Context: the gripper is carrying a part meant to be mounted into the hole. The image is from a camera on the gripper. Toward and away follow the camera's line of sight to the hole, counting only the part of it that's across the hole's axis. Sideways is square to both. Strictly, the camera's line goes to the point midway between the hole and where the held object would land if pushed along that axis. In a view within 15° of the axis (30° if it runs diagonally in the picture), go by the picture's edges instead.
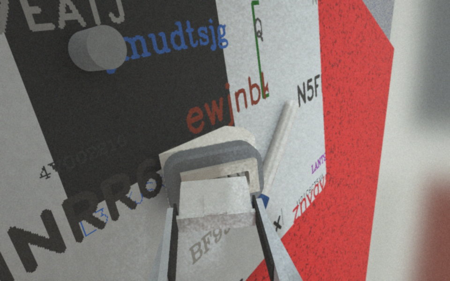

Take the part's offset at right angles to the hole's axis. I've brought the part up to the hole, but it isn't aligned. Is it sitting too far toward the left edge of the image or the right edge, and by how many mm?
The left edge, 4.1 mm
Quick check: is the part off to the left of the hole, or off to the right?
It's off to the left.
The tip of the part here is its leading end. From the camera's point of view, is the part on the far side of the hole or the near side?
The near side
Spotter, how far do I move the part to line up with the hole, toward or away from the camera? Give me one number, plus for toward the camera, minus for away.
-10.7 mm
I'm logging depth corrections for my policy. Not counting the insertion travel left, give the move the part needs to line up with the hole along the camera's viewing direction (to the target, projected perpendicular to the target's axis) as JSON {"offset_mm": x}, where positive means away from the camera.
{"offset_mm": 10.7}
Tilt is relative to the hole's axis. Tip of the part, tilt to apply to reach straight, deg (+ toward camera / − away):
-13°
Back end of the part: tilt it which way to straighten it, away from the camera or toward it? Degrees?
Toward the camera, 13°
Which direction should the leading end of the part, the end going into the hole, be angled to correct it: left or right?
left
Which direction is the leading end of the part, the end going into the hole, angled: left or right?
right
